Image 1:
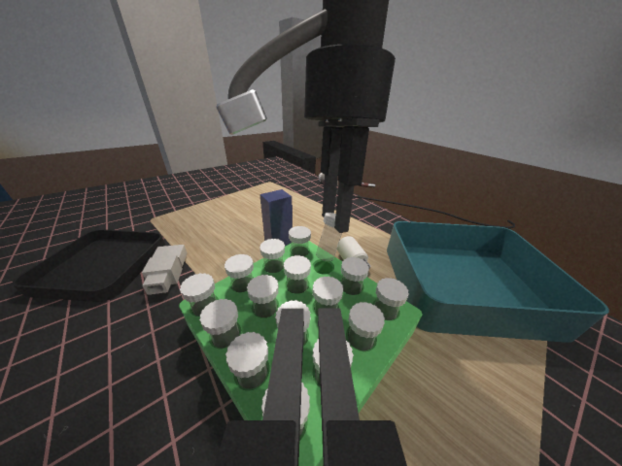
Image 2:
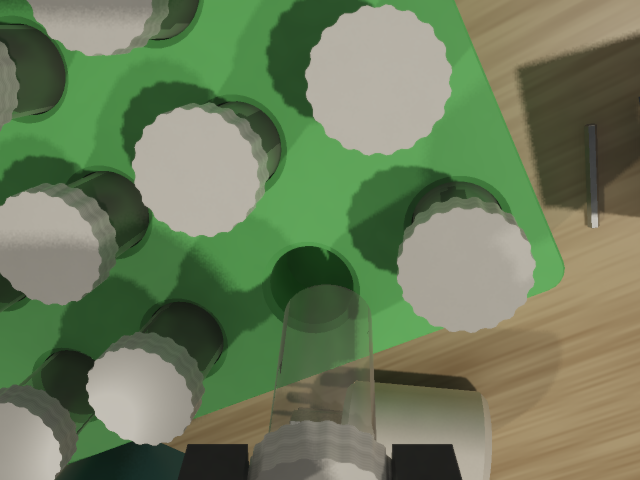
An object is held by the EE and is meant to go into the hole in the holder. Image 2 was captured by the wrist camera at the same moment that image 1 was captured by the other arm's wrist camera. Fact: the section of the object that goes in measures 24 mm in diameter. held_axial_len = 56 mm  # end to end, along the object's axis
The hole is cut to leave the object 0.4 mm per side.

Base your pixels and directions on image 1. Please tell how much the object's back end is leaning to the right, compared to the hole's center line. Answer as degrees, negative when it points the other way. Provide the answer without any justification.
11
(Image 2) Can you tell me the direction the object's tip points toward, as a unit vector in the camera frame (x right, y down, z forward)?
[0.04, -0.57, 0.82]
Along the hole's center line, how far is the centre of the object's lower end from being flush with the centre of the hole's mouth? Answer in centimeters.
1.0 cm
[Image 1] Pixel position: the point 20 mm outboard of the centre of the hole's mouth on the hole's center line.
(324, 254)
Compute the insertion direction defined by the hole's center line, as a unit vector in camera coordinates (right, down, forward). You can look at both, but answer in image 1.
[-0.03, 0.83, 0.56]
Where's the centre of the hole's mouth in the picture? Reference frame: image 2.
(310, 288)
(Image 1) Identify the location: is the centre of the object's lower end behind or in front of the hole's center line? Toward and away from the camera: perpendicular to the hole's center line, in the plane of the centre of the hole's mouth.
Behind
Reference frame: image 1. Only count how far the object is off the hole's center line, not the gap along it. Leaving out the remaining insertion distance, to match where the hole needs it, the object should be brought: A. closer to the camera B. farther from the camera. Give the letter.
A
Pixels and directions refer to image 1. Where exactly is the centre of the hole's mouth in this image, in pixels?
(323, 266)
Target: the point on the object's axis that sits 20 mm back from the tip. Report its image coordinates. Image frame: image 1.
(328, 243)
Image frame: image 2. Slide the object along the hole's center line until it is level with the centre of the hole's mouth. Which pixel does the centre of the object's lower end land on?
(332, 301)
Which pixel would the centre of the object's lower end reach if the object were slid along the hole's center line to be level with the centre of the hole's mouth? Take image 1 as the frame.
(324, 262)
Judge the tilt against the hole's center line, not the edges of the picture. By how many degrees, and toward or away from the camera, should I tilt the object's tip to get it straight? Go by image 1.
12 degrees, away from the camera.
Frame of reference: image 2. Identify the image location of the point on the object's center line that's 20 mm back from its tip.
(325, 370)
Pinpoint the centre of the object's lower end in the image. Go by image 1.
(324, 256)
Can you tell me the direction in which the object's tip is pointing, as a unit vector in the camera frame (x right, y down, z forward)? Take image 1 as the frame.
[-0.25, 0.89, 0.38]
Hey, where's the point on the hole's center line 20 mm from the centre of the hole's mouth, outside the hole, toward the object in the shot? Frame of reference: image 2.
(296, 319)
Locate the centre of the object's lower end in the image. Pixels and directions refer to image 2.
(327, 316)
